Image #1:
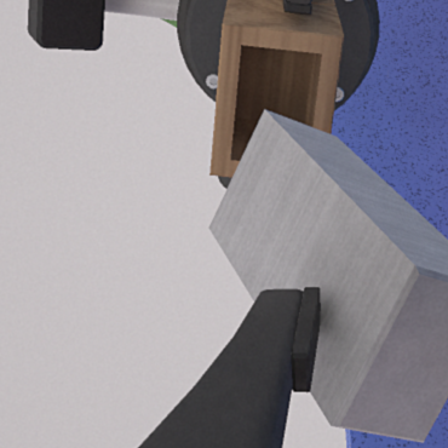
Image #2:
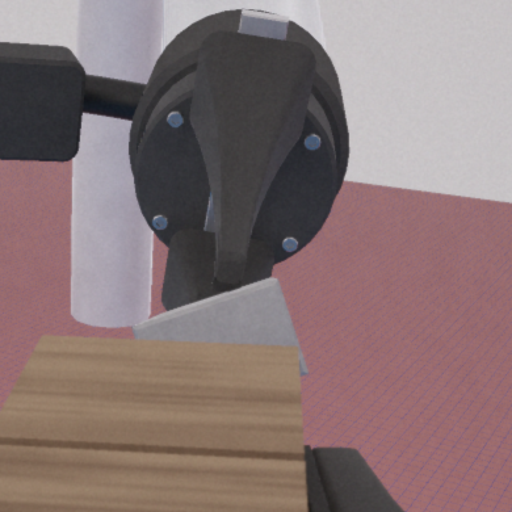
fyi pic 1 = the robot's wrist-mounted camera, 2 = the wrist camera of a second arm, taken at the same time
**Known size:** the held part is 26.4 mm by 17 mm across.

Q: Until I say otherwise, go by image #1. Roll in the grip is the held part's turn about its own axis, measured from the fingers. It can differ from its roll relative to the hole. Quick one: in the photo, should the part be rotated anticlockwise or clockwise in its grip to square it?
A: It should be rotated anticlockwise in its grip.
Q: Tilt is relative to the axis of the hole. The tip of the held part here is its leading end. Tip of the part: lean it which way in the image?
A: Right
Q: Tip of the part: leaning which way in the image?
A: Left
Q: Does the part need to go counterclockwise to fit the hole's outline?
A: Yes
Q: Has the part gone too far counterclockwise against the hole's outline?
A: No
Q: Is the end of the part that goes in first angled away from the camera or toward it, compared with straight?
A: toward
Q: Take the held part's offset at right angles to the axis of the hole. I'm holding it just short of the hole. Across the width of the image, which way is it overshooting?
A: To the left.
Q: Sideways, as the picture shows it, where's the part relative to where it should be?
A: Too far left
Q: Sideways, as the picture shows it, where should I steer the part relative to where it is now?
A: Further right
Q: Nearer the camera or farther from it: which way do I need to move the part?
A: Nearer the camera.
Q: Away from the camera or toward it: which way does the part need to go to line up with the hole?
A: toward
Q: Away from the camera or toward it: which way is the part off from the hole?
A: away
